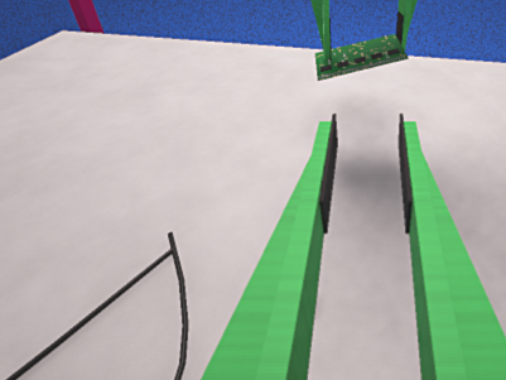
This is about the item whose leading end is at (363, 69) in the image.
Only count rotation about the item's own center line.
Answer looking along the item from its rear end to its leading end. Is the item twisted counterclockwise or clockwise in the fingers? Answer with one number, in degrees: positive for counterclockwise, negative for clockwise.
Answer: -13
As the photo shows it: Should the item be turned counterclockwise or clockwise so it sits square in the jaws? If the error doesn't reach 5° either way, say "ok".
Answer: Clockwise
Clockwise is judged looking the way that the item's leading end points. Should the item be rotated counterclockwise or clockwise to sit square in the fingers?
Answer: Counterclockwise
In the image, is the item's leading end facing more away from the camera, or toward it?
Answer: Toward
